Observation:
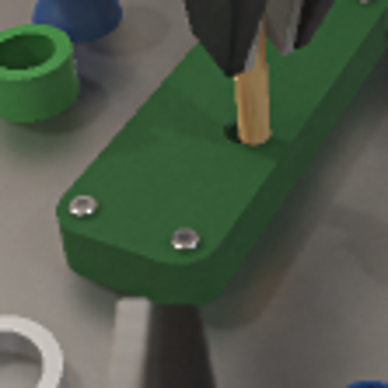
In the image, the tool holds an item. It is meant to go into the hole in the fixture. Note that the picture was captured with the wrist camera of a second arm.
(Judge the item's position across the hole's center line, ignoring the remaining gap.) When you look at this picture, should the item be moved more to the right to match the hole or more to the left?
left

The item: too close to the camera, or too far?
Too close

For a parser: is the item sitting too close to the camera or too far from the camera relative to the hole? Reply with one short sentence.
It is too close to the camera.

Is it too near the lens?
Yes
